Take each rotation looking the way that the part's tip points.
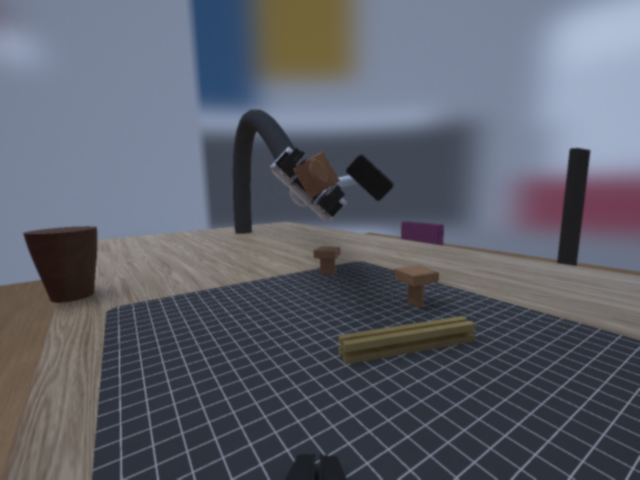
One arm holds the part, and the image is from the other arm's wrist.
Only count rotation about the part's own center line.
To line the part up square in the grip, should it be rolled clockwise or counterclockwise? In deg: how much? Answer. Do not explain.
clockwise, 15.6 deg
